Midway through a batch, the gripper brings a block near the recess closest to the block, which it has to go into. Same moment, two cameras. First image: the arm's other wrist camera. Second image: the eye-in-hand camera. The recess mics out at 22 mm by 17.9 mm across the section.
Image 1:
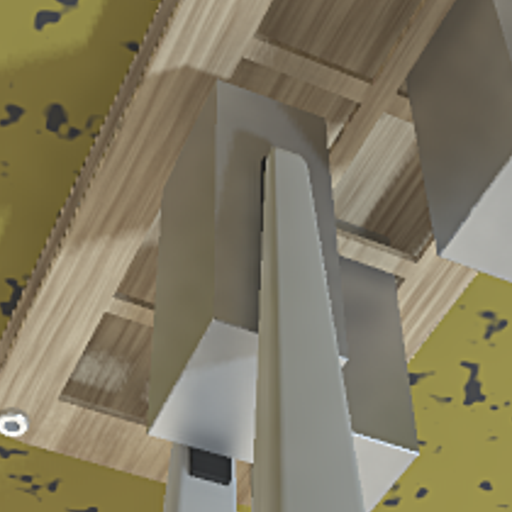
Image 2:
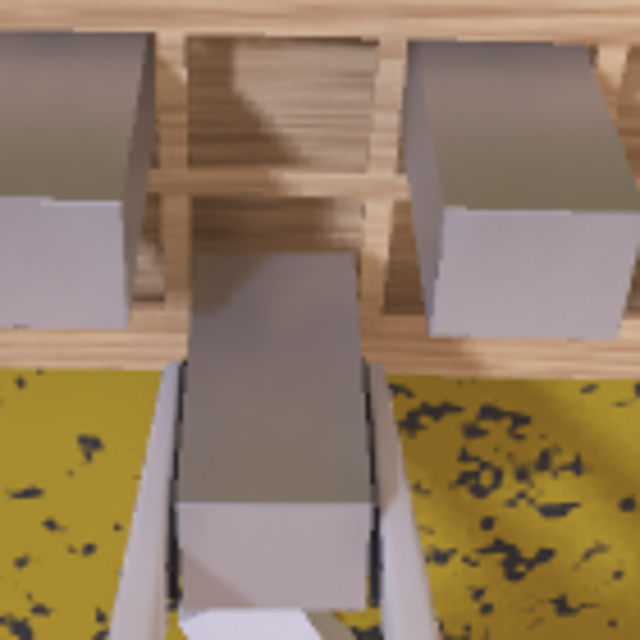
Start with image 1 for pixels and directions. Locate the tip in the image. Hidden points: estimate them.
[242, 153]

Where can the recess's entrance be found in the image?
[267, 141]

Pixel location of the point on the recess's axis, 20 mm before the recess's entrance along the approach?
[270, 234]

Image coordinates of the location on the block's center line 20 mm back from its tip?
[243, 251]

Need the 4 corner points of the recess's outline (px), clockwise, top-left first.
[242, 56], [361, 103], [290, 218], [176, 177]

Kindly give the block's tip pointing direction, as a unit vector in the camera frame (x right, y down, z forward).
[-0.01, -0.66, 0.75]

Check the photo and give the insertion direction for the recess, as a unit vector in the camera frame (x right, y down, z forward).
[-0.01, -0.66, 0.75]

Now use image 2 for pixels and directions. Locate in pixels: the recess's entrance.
[275, 255]

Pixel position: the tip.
[274, 303]

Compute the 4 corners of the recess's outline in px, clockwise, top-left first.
[188, 193], [366, 197], [357, 313], [190, 310]

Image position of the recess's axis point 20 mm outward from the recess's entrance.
[275, 352]

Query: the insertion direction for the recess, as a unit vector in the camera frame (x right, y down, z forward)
[0.00, -0.65, 0.76]

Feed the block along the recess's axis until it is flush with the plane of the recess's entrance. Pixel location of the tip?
[274, 280]

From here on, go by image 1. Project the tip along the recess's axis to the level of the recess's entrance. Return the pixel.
[241, 132]

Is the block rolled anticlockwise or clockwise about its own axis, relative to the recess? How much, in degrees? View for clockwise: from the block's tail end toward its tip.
anticlockwise, 1.4°

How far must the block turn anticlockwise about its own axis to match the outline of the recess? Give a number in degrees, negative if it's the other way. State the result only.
-1.4

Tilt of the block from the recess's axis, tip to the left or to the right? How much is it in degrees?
0.0°

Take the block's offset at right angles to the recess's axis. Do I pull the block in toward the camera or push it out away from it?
Push it out away from the camera, 1.7 mm.

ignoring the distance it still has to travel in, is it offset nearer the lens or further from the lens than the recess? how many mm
nearer the lens, 1.7 mm

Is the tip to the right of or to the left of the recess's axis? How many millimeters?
left, 3.5 mm

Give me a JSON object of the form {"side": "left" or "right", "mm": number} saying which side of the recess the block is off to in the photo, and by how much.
{"side": "left", "mm": 3.5}

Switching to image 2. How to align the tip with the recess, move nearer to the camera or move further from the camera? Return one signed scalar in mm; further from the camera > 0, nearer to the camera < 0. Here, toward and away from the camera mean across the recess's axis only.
-3.9

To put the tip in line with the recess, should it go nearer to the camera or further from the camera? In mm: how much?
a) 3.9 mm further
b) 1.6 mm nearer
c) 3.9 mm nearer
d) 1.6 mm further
c
